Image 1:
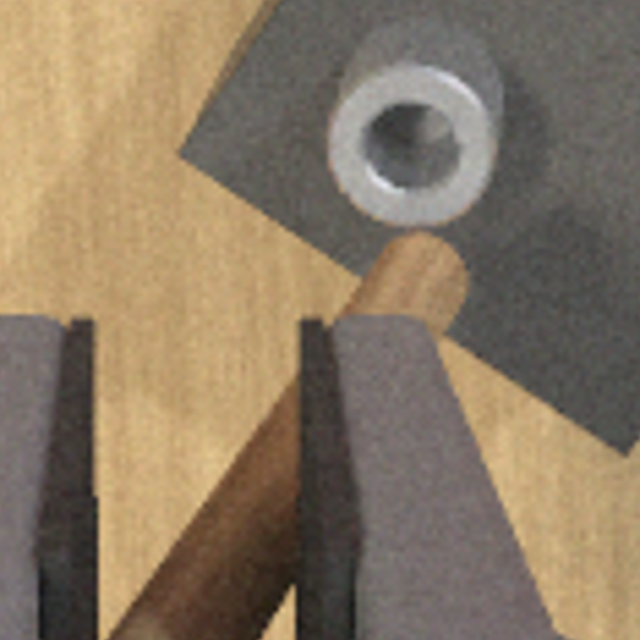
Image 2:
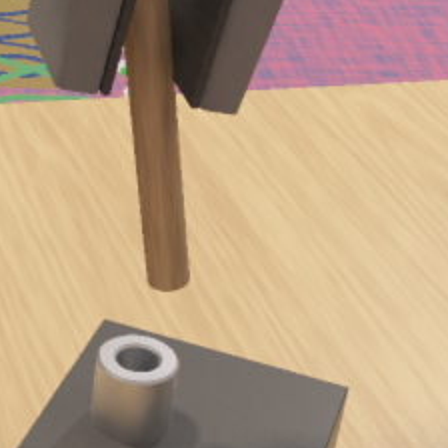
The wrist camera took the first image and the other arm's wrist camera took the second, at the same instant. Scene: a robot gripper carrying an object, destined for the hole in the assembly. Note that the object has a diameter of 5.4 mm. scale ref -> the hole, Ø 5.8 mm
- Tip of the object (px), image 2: (168, 278)
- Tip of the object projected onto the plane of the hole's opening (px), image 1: (440, 187)
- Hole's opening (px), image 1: (409, 148)
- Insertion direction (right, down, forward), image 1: [0.18, -0.20, 0.96]
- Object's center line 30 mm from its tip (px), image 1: (246, 546)
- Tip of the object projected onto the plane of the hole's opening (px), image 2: (156, 367)
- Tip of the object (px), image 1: (422, 277)
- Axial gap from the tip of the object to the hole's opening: 14 mm

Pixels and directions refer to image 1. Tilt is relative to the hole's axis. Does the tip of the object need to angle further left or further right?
Further left
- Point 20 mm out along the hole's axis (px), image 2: (153, 229)
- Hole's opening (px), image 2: (138, 357)
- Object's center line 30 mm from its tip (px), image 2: (149, 69)

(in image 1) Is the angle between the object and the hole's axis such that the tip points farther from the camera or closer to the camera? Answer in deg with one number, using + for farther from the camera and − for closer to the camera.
-3

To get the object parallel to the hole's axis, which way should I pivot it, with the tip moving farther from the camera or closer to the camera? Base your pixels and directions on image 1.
Farther
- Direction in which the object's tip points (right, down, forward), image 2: [0.13, 0.80, 0.58]

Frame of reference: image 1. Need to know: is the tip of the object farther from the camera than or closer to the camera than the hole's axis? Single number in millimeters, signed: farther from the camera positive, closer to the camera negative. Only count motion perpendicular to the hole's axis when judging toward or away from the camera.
2

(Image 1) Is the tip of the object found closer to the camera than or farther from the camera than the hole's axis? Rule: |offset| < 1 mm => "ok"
Farther

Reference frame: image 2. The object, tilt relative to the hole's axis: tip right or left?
Right

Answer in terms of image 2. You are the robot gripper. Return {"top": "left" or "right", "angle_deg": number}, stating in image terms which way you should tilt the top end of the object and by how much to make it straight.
{"top": "right", "angle_deg": 10}
